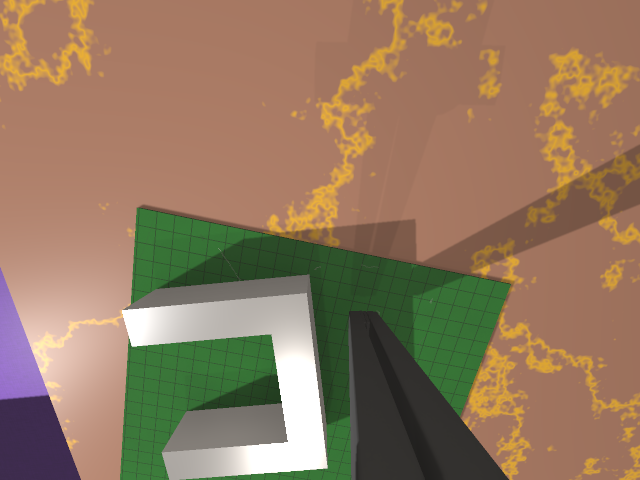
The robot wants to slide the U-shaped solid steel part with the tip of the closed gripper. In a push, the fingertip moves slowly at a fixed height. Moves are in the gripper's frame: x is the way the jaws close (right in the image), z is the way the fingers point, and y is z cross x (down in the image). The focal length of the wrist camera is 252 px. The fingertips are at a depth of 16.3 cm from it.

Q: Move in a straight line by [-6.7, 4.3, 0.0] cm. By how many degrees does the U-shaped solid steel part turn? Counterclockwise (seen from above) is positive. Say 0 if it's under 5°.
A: 0

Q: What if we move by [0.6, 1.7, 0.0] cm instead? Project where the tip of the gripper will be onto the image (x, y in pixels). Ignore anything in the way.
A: [370, 342]
